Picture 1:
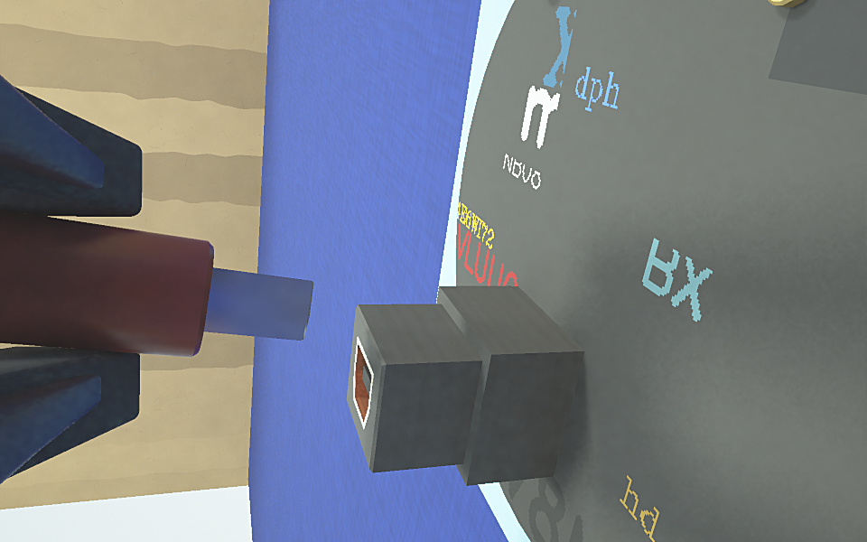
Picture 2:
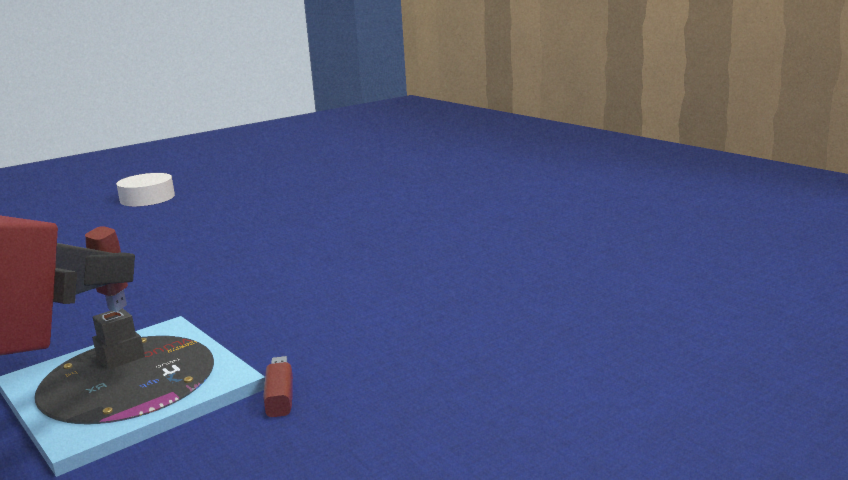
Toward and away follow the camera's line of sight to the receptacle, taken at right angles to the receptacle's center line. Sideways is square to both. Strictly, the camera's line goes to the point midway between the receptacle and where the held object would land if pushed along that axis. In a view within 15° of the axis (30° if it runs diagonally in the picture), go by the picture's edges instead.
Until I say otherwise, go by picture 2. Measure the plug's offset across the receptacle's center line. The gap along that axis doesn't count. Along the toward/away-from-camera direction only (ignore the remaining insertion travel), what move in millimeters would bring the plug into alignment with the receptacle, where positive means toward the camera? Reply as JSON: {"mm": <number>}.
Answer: {"mm": -10.8}

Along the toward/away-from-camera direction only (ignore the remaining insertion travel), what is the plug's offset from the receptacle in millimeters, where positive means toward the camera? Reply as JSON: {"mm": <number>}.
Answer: {"mm": 10.8}

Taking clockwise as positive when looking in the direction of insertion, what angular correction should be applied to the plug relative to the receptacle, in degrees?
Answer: 24°

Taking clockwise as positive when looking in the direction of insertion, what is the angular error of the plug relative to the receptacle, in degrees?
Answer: -24°

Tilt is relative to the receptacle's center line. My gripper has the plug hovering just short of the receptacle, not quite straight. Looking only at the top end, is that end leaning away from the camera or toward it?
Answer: Toward the camera.

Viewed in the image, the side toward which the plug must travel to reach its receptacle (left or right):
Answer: Left
